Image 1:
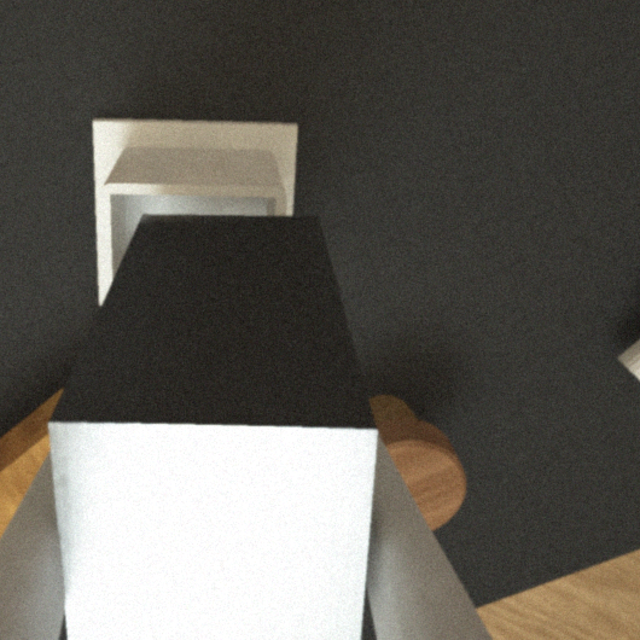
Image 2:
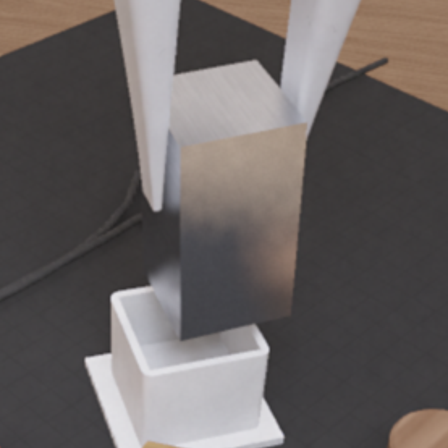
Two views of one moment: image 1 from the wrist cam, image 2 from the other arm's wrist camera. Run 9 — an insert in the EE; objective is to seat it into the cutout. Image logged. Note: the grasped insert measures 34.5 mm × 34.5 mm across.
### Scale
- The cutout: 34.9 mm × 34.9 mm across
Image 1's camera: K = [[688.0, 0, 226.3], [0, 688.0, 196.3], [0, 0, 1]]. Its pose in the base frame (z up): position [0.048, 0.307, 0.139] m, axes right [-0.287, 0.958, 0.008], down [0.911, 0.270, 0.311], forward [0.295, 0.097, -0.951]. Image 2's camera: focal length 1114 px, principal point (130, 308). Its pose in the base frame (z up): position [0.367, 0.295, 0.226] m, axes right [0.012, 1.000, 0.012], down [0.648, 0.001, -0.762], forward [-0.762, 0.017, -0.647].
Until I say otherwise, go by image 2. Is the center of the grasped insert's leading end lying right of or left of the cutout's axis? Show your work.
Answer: Leading end at (215, 292), cutout at (187, 322)
Gap along the axis ≈ 10.5 mm
Pushed straight in, it lands at (213, 318)
Its miss has a component of 24.8 px right
Scale that way ≈ 3.25 px/mm
Offset = 24.8 / 3.25 = 7.6 mm
=> right

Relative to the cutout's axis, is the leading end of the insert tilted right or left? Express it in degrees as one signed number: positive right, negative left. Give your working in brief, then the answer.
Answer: Leading end at (215, 292)
50 mm back along its center line: (218, 152)
If it were straight, that would be at (226, 151)
The difference has a component of 7.3 px left
At about 3.67 px/mm, that's 7.3 / 3.67 = 2.0 mm
Its rear end leans asin(2.0 / 50) = 2° that way, so its leading end points right
=> 2

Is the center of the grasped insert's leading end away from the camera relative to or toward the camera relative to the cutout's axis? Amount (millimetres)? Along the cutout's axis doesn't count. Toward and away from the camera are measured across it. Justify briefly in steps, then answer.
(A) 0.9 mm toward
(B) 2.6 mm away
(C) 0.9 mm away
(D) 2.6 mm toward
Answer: Image 2: leading end at (215, 292), cutout at (187, 322)
Image 1: leading end at (229, 294), cutout at (192, 271)
Let g be the gap along the axis, d the offset away from image 2's camera, and s the offset to the right in image 2
s ≈ 7.6 mm
In image 2 it looks 9.6 mm out along the axis: 0.76 g + 0.66 d - 0.01 s = 9.6
In image 1 it looks 4.0 mm out along the axis: 0.41 g - 0.87 d + 0.26 s = 4.0
Solving: g = 10.5 mm, d = 2.6 mm
=> B

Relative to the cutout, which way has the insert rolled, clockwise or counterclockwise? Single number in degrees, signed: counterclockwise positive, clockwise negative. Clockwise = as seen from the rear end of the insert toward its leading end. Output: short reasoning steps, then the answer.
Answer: Across its leading end, its midline runs from (161, 304) to (268, 280)
Matched to the cutout, that would run from (160, 303) to (268, 281)
So it's rolled about 1° counterclockwise
=> 1

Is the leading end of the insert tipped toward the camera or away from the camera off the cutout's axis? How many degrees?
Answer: away, 1 deg

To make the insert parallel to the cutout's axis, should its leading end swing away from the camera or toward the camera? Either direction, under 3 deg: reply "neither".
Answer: neither
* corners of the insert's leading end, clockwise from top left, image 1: (142, 213), (318, 216), (311, 370), (148, 367)
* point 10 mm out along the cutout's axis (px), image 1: (190, 292)
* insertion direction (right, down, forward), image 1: [-0.01, -0.31, 0.95]
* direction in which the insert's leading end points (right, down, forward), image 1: [0.03, -0.31, 0.95]
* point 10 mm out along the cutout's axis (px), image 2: (189, 297)
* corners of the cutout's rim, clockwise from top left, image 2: (118, 297), (222, 279), (261, 349), (149, 370)
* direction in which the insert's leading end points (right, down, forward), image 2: [0.03, 0.75, 0.66]
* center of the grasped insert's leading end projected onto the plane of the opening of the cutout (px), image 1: (229, 273)
